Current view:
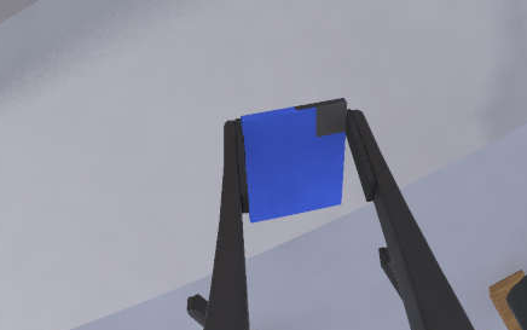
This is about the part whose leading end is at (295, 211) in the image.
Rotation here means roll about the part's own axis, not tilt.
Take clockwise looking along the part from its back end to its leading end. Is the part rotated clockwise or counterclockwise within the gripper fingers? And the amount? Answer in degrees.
counterclockwise, 9.0°

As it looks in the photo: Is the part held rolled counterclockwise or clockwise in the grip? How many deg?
counterclockwise, 9.0°

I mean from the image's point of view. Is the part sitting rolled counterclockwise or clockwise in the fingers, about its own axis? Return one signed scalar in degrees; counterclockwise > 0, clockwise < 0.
9.0
